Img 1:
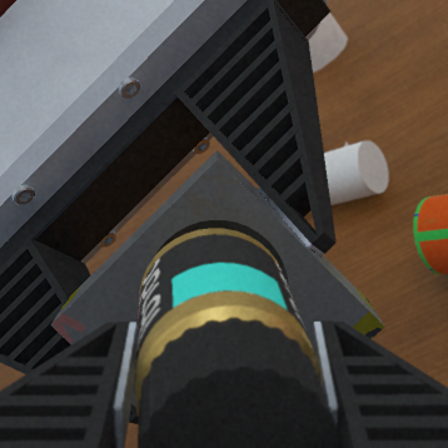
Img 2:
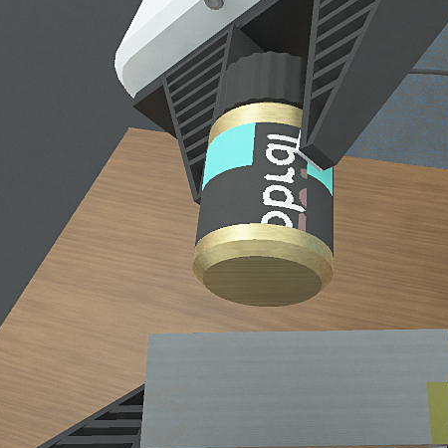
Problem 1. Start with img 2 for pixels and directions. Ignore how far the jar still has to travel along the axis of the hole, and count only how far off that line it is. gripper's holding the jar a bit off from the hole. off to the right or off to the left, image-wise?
to the left

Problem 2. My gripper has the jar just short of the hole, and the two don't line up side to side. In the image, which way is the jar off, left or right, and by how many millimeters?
Left, 1.8 mm

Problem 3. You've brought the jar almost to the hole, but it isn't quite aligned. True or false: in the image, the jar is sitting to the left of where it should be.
True

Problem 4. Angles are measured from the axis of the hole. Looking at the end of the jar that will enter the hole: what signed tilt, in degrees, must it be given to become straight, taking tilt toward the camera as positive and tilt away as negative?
-9°

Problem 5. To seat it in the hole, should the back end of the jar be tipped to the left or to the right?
left

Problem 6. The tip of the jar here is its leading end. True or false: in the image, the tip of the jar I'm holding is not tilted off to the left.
False

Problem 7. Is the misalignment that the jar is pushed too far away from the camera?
No
